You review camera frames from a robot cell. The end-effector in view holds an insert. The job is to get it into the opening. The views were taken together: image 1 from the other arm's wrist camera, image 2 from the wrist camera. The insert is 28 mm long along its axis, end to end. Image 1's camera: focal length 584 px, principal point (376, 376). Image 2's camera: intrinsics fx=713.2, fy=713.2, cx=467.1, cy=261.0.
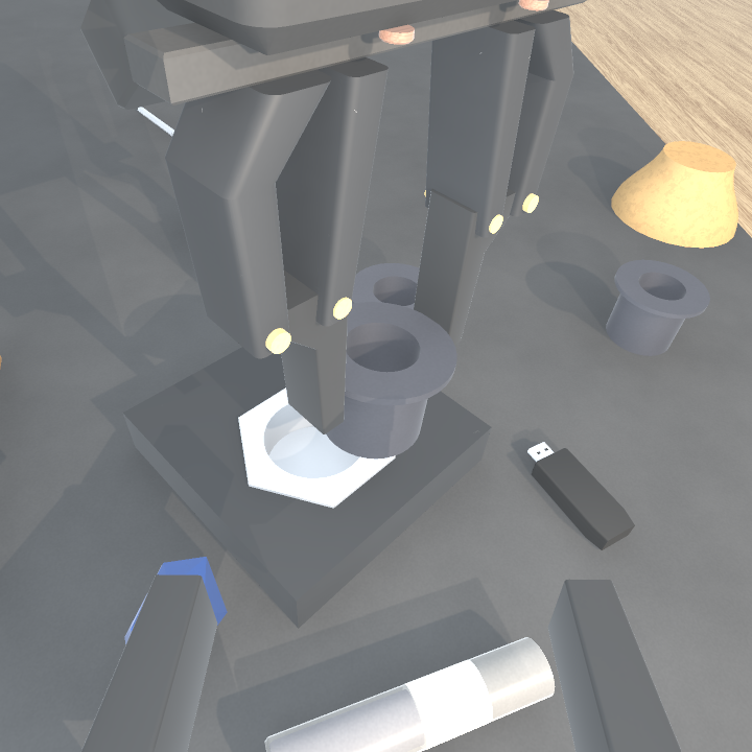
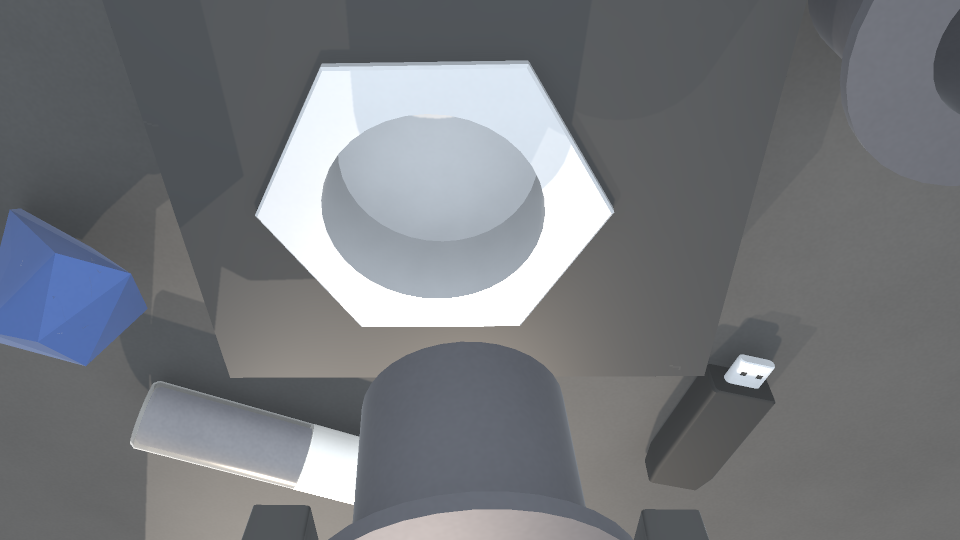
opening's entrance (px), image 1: (315, 435)
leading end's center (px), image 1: (371, 419)
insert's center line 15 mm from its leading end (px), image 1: (376, 382)
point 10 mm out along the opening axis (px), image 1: (315, 416)
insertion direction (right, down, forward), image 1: [-0.07, 0.70, 0.71]
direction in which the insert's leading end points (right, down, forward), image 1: [-0.11, 0.73, 0.67]
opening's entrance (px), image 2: (433, 215)
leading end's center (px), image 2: (463, 413)
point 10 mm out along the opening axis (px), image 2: (429, 256)
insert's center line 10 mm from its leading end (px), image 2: (467, 472)
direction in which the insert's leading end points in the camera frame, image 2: [-0.05, -0.62, 0.78]
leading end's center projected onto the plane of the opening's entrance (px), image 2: (465, 311)
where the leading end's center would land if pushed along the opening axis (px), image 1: (367, 464)
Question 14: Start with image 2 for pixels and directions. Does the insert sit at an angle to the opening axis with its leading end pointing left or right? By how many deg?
4 deg left
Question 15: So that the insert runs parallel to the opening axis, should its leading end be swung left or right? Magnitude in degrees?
4 deg right
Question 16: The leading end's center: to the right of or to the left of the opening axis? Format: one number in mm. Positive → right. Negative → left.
6.0
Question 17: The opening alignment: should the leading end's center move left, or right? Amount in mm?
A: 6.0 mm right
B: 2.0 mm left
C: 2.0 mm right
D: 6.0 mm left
D
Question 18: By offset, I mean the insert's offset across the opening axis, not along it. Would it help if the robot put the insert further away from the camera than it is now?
No
